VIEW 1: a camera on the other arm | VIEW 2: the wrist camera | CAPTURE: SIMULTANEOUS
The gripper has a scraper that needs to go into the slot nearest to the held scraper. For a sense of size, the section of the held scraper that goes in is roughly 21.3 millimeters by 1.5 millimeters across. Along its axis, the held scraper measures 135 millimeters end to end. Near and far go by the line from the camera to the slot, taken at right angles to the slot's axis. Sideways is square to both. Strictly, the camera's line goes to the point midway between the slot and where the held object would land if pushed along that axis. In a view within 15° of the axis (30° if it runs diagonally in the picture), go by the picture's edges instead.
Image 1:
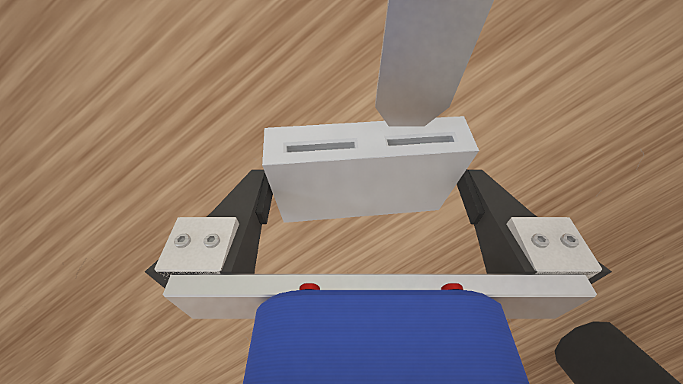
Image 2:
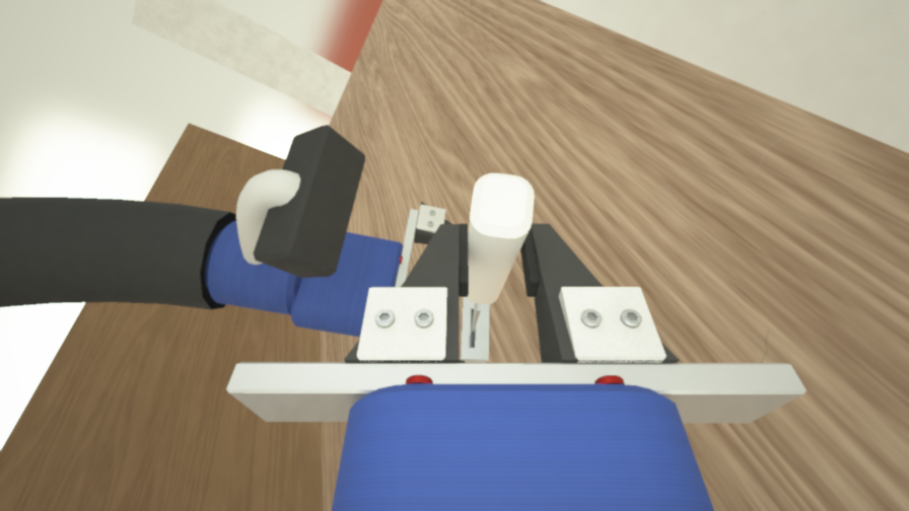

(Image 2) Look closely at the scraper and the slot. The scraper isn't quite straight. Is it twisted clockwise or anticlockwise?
clockwise
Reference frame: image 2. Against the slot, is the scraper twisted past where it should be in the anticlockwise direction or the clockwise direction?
clockwise
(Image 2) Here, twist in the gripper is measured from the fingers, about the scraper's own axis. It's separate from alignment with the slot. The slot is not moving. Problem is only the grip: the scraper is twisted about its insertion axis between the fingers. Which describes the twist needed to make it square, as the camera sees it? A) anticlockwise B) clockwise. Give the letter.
A
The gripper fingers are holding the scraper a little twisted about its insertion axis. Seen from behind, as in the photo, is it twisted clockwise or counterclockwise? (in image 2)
Clockwise
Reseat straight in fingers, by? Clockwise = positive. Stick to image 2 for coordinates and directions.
-8°
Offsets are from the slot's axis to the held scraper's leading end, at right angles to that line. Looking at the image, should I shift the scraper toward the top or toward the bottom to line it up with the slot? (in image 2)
Shift it toward the bottom of the image.
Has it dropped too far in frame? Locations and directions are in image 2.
No
